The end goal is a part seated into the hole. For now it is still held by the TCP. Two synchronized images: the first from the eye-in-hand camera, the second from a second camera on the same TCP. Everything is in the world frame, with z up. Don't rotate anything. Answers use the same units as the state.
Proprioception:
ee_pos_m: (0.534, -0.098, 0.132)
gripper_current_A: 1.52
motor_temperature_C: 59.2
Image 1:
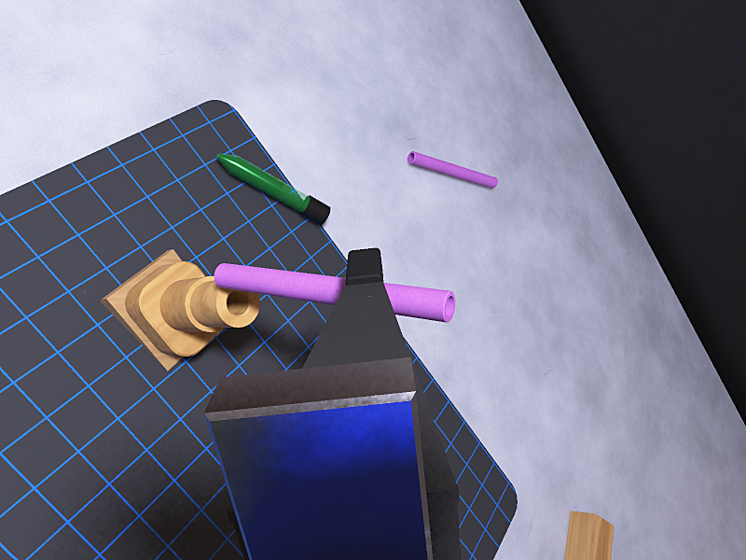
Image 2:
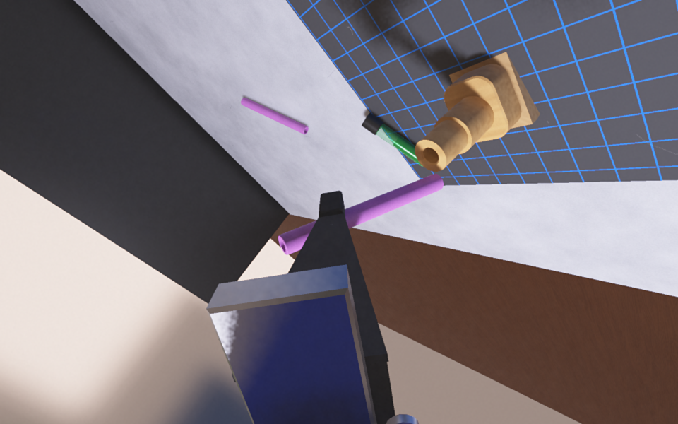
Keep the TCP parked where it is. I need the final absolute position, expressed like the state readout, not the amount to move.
(0.534, -0.098, 0.132)
